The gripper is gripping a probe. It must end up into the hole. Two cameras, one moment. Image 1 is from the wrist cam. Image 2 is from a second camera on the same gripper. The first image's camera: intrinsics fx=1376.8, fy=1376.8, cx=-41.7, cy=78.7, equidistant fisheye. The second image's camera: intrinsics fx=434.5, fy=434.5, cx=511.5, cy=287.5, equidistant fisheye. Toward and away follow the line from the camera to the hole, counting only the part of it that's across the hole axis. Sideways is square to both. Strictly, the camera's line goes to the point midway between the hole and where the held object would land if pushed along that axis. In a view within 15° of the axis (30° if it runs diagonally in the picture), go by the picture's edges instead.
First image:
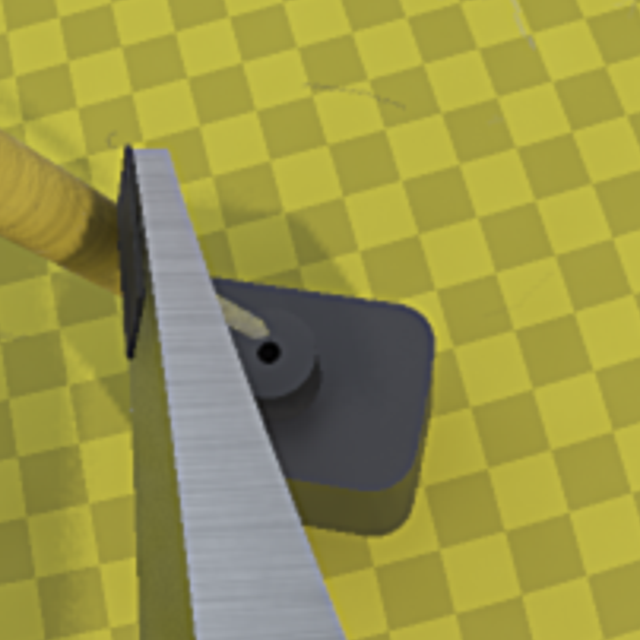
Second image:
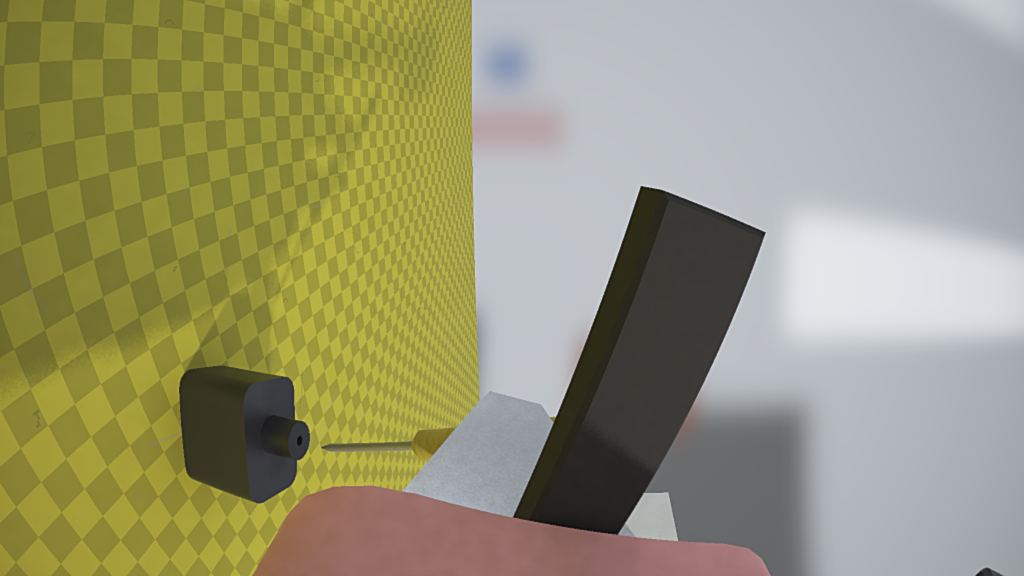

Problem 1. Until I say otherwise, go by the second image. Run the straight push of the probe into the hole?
Not yet. Tilt the probe's back end 8° down in the image and 15° away from the camera, pivoting on its leading end. Move the probe 0.6 mm up in the image. Then guide it straight in.
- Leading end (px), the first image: (266, 334)
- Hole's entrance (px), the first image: (269, 352)
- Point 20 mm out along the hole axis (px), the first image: (252, 292)
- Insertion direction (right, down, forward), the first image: [0.29, 0.51, 0.81]
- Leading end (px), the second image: (321, 447)
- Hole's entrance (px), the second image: (299, 440)
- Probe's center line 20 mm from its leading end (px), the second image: (377, 446)
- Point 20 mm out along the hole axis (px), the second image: (360, 453)
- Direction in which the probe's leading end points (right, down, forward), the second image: [-0.94, 0.20, 0.27]
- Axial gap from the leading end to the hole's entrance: 7.8 mm
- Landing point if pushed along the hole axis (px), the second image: (298, 442)
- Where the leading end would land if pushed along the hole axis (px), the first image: (272, 356)
